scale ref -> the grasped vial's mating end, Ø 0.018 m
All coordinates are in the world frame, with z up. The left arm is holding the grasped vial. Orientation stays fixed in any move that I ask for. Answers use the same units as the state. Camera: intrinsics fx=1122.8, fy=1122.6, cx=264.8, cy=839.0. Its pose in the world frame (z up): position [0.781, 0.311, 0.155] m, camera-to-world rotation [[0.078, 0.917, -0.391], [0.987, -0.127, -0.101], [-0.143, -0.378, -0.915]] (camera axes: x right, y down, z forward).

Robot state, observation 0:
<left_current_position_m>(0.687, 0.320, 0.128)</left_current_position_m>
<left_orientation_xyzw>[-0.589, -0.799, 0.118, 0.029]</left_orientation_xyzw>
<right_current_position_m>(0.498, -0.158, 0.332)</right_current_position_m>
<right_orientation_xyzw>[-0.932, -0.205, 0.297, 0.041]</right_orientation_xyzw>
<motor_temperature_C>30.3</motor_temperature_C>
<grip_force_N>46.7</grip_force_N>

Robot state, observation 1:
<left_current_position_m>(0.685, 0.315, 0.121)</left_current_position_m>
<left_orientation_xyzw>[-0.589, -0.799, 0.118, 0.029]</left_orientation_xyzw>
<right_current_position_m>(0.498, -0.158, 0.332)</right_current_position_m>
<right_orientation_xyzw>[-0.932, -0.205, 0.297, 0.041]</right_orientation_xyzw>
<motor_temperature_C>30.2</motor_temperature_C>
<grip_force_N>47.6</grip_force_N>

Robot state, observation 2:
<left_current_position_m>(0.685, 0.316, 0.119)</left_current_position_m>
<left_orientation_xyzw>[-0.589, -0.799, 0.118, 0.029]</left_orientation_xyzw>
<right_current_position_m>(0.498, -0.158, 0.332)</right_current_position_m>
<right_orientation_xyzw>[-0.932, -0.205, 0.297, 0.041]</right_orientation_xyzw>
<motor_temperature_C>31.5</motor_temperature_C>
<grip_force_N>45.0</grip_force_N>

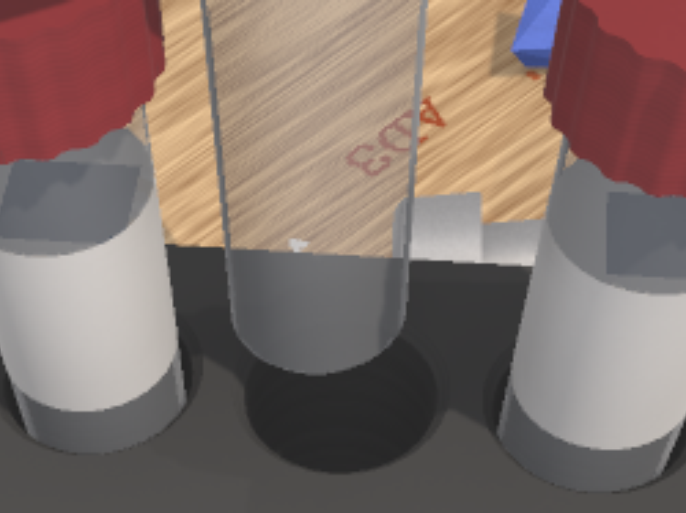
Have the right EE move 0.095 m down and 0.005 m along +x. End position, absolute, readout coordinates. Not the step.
(0.503, -0.158, 0.237)
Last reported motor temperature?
31.5 C
